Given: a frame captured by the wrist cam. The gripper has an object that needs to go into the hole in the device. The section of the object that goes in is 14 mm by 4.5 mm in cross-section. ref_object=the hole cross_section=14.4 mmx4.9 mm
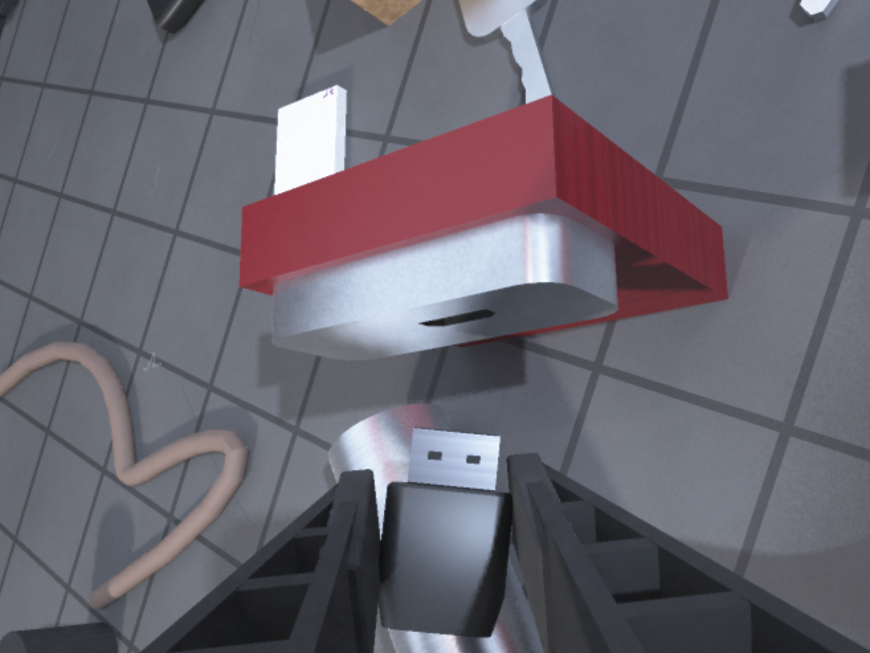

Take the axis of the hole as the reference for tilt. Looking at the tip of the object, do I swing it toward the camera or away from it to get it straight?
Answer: Away
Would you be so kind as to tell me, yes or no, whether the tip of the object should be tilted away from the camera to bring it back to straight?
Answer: Yes
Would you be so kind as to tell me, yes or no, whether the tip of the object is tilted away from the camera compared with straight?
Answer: No
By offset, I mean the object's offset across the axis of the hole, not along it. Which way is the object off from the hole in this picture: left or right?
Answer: left
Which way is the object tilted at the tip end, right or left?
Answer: Right
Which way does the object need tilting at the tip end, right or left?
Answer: Left
